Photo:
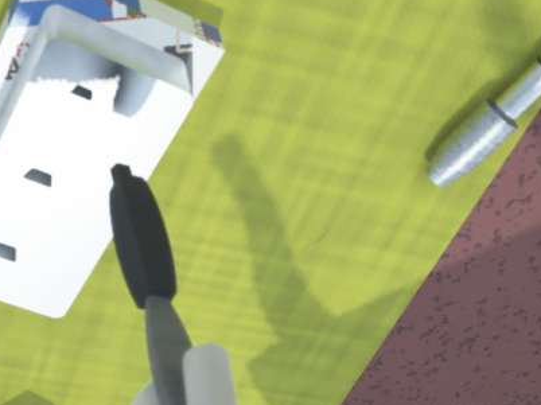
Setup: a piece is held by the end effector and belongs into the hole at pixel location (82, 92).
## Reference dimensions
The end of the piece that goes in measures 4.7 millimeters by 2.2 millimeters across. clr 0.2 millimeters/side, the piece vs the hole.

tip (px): [121, 167]
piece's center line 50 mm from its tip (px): [170, 350]
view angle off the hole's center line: 29°
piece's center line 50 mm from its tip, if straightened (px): [140, 341]
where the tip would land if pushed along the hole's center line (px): [117, 135]

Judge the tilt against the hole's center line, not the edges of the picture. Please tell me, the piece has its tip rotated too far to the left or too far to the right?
Too far to the left.

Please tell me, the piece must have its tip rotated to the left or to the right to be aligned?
To the right.

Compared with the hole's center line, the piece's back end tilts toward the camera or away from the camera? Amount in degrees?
away, 4°

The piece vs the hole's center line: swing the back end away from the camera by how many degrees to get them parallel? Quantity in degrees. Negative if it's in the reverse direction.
-4

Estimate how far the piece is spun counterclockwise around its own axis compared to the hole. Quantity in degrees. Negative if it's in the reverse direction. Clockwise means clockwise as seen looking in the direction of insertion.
5

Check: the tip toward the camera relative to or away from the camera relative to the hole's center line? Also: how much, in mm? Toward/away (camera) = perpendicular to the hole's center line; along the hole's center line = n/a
away, 10.5 mm

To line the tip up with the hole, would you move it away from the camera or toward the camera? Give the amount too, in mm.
toward, 10.5 mm
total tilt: 7°
